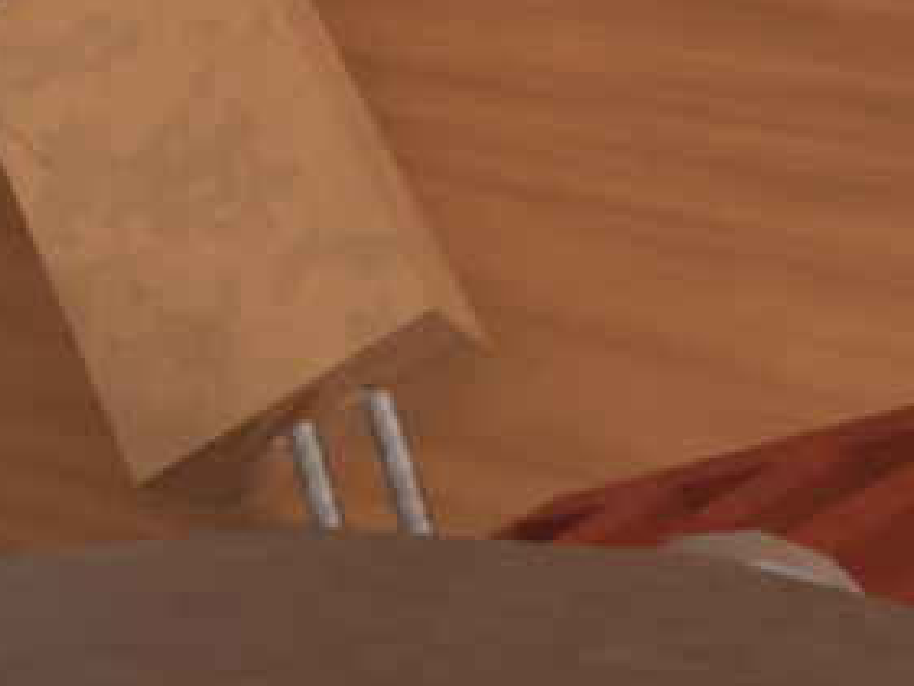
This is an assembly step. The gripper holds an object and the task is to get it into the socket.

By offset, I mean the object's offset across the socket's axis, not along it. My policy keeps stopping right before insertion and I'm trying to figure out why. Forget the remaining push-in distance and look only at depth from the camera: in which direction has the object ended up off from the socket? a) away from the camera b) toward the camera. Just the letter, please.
b
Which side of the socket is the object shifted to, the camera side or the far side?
The camera side, 7 mm.
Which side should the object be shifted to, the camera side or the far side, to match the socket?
The far side, 7 mm.
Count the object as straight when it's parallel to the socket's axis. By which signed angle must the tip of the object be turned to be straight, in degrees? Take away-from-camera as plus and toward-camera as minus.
+3°
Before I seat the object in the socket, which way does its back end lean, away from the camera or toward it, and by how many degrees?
Away from the camera, by 3 degrees.
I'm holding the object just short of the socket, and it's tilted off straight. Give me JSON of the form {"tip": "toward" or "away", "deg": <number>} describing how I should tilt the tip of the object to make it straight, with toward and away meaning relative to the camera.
{"tip": "away", "deg": 3}
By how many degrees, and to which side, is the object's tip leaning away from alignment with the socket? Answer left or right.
9 degrees, right
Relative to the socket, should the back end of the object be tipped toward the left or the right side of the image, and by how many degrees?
Toward the right side, 9 degrees
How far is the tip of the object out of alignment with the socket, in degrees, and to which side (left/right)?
9 degrees, right
